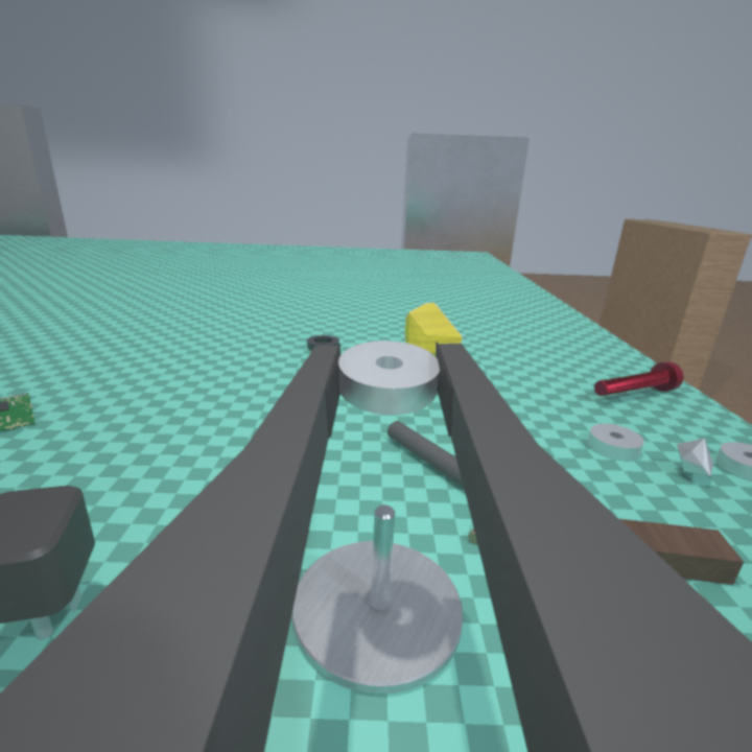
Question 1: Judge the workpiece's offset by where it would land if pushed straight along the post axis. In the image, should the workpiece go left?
No

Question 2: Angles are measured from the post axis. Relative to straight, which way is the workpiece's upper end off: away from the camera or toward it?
Its upper end is off toward the camera.

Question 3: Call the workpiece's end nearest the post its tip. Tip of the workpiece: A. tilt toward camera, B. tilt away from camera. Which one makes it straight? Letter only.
A

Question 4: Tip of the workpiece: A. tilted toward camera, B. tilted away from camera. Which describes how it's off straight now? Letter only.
B

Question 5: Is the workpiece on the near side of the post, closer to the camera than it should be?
No
